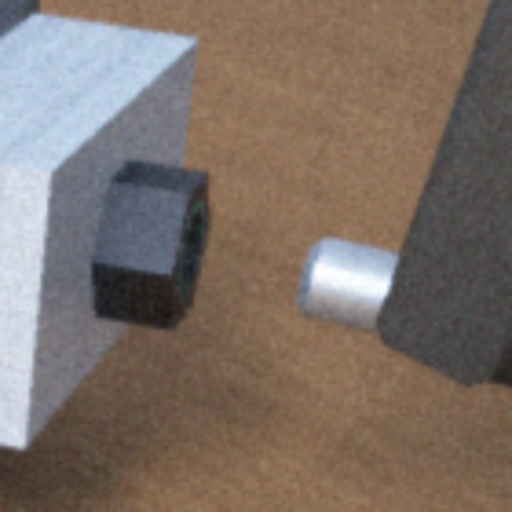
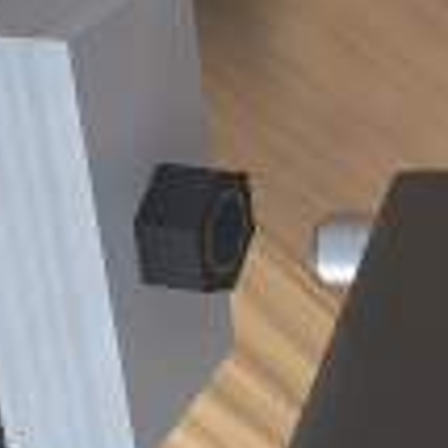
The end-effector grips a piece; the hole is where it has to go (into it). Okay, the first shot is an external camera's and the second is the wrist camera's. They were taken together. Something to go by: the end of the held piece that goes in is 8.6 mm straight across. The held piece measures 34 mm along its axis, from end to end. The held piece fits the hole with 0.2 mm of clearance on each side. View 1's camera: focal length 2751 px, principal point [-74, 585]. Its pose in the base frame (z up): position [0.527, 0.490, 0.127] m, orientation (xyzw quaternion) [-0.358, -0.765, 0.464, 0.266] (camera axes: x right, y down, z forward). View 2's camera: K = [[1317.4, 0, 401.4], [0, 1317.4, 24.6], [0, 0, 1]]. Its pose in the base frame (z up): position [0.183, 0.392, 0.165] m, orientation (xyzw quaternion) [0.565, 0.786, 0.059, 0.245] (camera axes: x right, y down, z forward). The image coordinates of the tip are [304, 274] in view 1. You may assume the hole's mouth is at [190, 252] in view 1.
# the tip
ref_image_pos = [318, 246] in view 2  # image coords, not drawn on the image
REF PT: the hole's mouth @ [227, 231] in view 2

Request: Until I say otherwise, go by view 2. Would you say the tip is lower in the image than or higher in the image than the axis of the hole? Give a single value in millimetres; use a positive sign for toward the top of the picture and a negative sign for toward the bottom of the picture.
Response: -0.5
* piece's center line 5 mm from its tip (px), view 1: [351, 285]
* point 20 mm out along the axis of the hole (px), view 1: [378, 284]
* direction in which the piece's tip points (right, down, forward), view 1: [-0.95, -0.26, 0.18]
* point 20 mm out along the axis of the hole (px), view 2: [376, 250]
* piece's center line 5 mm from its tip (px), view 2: [357, 247]
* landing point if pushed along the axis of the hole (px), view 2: [227, 235]
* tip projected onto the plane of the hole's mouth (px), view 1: [189, 254]
